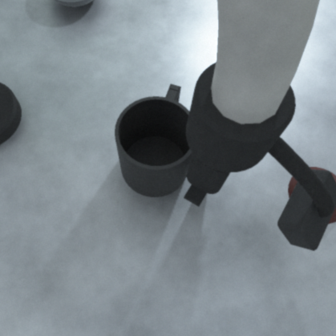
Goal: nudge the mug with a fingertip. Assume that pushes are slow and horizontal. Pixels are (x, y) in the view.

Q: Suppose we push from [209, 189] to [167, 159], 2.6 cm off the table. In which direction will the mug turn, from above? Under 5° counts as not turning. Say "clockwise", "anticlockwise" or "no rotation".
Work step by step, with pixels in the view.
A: In the view, it goes mostly left.
The center of mass is at [156, 147].
The push's line passes through the center of mass.
Pushing left, through the center of mass, slides it with almost no turn.
Answer: no rotation
